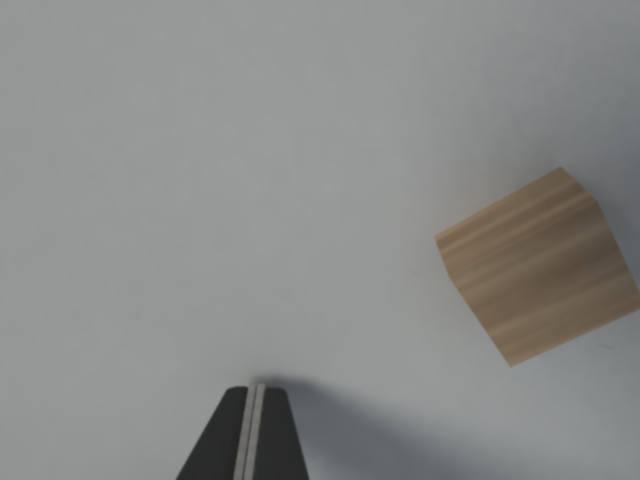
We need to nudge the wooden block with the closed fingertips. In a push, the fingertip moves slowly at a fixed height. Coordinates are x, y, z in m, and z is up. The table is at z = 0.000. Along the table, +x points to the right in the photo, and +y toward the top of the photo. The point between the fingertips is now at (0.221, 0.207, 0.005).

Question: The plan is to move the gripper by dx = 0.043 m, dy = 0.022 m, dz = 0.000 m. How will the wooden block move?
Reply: It slides, and turns counterclockwise by about 30° (seen from above).

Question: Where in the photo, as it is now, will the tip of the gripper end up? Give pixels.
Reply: (503, 315)

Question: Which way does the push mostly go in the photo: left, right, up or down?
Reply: right

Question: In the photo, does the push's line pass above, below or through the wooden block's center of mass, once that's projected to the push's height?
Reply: Below it

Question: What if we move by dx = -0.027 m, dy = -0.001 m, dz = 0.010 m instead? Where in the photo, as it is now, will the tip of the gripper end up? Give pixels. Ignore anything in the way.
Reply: (98, 448)
